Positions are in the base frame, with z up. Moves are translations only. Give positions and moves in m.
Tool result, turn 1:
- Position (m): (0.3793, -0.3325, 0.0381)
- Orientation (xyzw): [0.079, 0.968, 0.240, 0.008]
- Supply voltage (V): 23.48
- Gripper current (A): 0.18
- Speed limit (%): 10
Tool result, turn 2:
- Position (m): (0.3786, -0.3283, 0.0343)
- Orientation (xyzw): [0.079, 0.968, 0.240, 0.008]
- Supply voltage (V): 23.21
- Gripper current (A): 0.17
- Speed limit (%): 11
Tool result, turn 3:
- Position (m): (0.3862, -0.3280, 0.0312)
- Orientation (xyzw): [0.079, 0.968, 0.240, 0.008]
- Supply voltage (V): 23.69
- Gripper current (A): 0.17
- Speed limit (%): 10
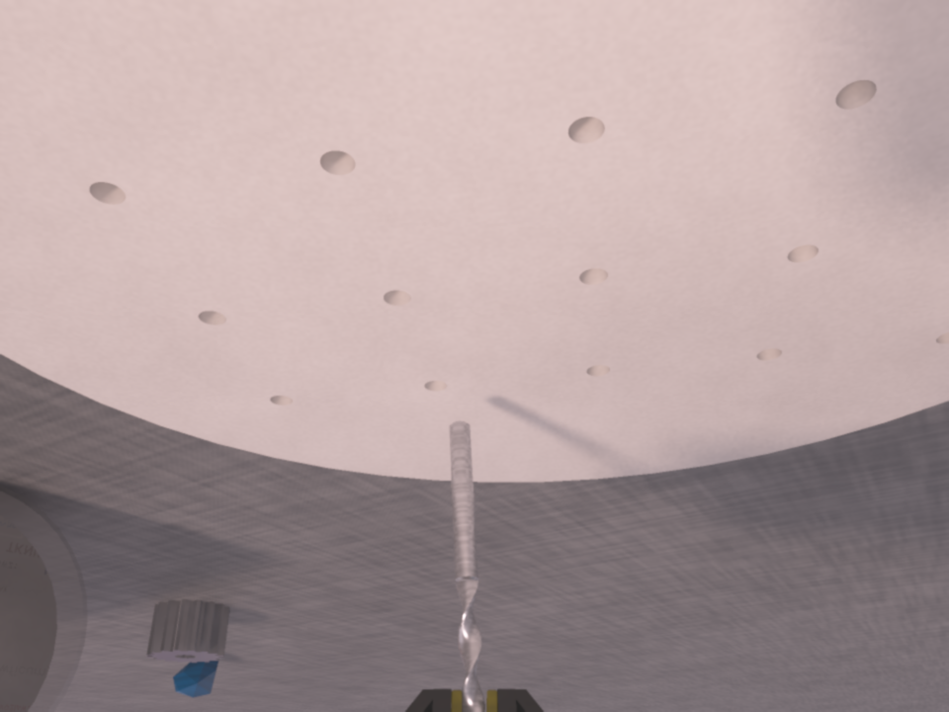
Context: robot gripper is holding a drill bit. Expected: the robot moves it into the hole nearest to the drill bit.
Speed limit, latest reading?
10%
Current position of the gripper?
(0.3862, -0.3280, 0.0312)
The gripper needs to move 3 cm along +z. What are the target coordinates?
(0.3862, -0.3280, 0.0612)
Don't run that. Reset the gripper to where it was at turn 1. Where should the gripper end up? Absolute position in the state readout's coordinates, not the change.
(0.3793, -0.3325, 0.0381)
